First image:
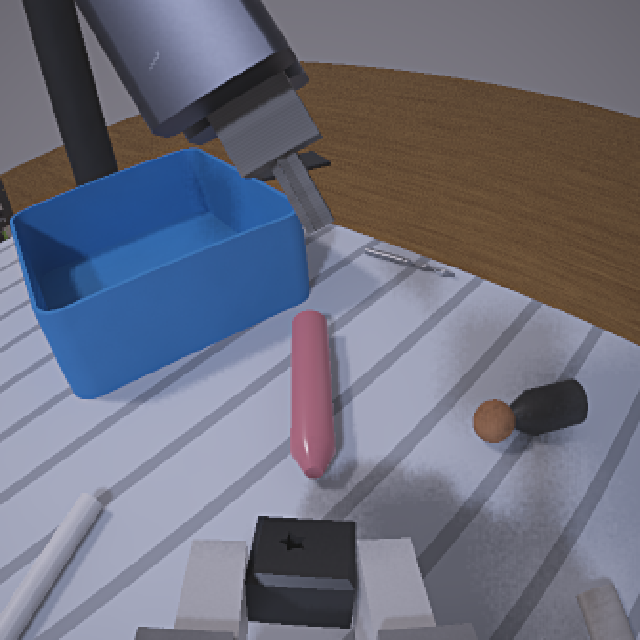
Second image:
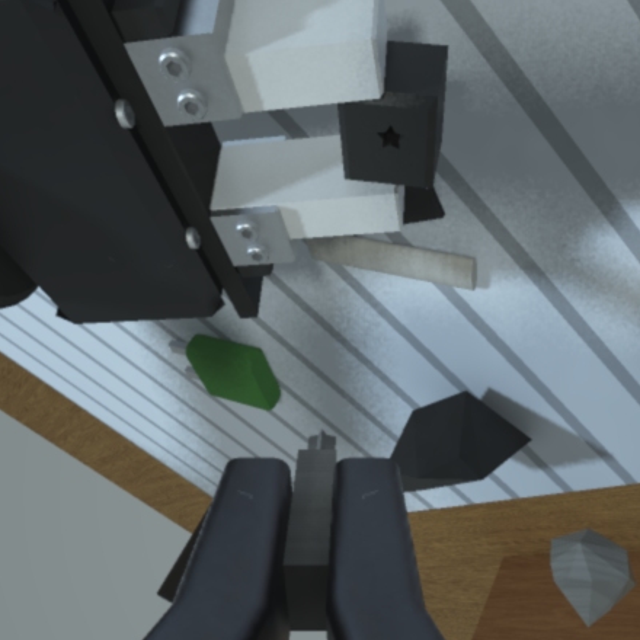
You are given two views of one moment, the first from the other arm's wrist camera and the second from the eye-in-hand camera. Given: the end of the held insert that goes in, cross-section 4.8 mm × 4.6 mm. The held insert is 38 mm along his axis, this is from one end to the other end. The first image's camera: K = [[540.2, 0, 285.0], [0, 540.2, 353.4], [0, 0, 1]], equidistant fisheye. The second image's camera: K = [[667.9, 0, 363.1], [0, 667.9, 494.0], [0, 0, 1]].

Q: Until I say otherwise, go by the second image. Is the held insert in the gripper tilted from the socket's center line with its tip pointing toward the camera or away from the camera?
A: away
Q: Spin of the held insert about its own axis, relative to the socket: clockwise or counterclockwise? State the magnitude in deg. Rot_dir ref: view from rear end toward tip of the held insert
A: 0°
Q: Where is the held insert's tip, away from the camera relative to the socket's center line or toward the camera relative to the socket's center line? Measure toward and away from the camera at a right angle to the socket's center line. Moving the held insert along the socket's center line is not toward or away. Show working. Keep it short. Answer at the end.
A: The second image: tip at (322, 439), socket at (390, 138)
The first image: tip at (322, 227), socket at (293, 542)
Let g be the gap along the axis, d the offset away from the second image's camera, and s the offset to the right in the second image
s ≈ 0.5 mm
In the second image it looks 48.9 mm out along the axis: 0.67 g + 0.74 d = 48.9
In the first image it looks 44.8 mm out along the axis: 0.67 g - 0.22 d + 0.7 s = 44.8
Solving: g = 67.9 mm, d = 4.6 mm
Final answer: away
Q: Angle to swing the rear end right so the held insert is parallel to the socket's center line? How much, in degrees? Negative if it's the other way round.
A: -5
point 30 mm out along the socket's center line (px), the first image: (292, 430)
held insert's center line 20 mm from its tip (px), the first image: (258, 113)
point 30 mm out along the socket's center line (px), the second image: (363, 253)
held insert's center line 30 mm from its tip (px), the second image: (312, 557)
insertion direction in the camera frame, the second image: [0.19, -0.92, 0.35]
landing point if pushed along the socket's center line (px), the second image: (388, 158)
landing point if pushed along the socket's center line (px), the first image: (316, 545)
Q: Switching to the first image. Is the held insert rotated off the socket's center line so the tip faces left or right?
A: right
